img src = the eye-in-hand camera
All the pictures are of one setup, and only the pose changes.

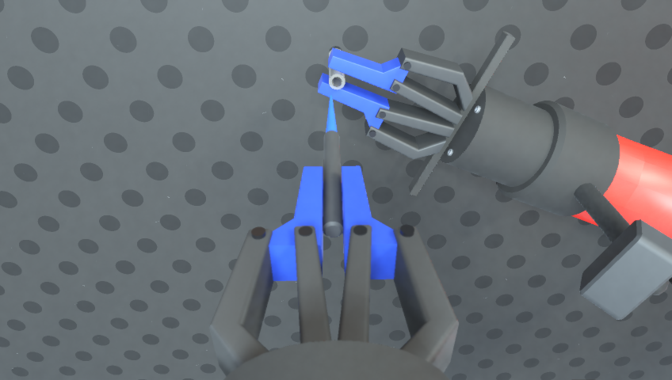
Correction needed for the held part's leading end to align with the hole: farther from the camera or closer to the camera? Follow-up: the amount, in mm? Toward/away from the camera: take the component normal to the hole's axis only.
0.9 mm farther
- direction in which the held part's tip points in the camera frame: [-0.01, -0.57, 0.82]
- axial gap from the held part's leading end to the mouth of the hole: 23.3 mm

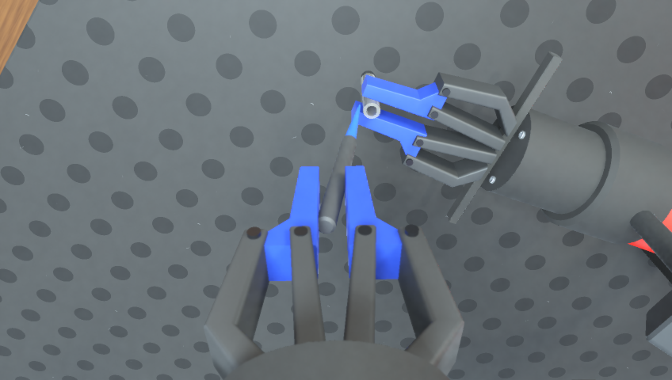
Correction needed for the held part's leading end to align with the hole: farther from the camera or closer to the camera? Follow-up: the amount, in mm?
5.2 mm farther
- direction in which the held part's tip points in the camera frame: [0.15, -0.52, 0.84]
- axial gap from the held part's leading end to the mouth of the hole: 2.4 mm

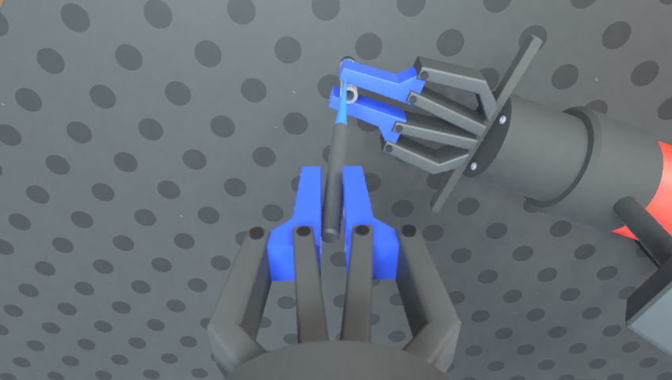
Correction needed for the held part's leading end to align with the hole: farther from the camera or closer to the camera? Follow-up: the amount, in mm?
10.2 mm farther
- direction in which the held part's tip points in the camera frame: [0.07, -0.66, 0.75]
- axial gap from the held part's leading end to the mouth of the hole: 1.3 mm

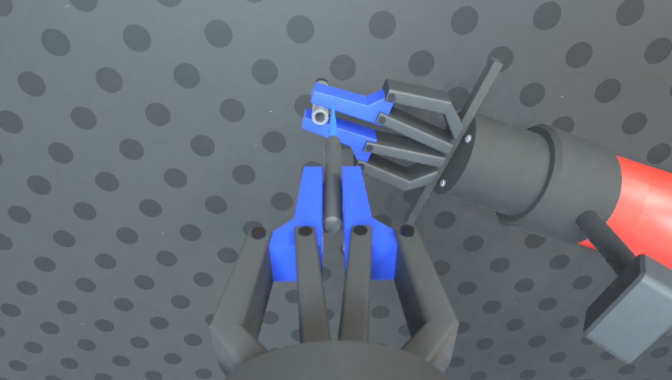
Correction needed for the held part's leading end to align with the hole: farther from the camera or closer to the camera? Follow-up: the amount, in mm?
8.6 mm farther
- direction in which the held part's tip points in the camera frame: [0.00, -0.52, 0.86]
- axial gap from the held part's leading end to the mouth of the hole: 3.5 mm

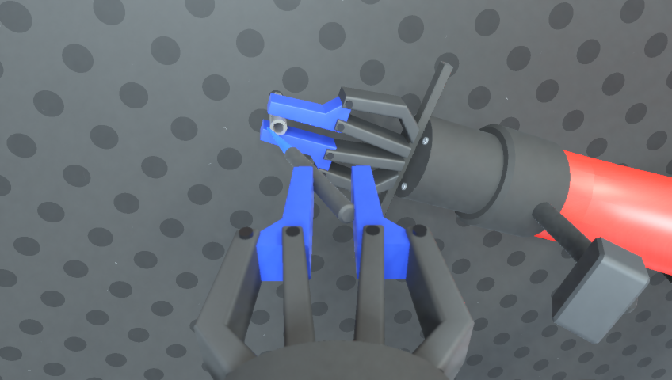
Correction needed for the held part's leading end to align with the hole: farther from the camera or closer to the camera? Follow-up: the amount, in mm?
1.6 mm farther
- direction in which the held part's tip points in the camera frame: [-0.37, -0.37, 0.85]
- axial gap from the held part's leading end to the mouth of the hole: 4.0 mm

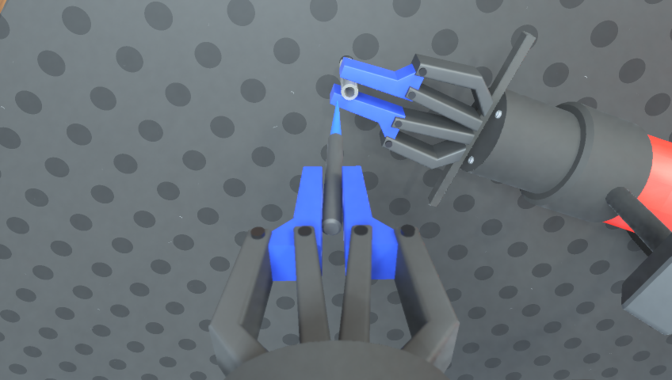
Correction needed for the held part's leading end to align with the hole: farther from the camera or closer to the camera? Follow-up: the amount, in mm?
1.8 mm closer
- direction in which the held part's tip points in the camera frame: [0.02, -0.54, 0.84]
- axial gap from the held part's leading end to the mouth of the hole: 8.6 mm

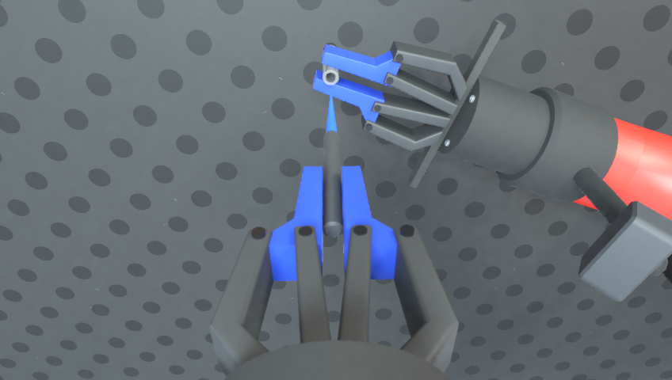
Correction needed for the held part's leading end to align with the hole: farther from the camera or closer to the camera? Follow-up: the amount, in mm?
0.0 mm
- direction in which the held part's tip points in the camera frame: [-0.01, -0.57, 0.82]
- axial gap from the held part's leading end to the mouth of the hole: 28.5 mm

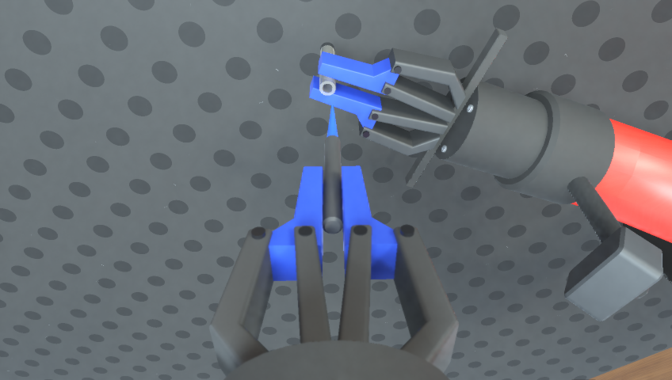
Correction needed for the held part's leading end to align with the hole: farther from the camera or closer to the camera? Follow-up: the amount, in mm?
0.6 mm farther
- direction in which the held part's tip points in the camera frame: [-0.01, -0.52, 0.85]
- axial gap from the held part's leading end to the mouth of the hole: 20.8 mm
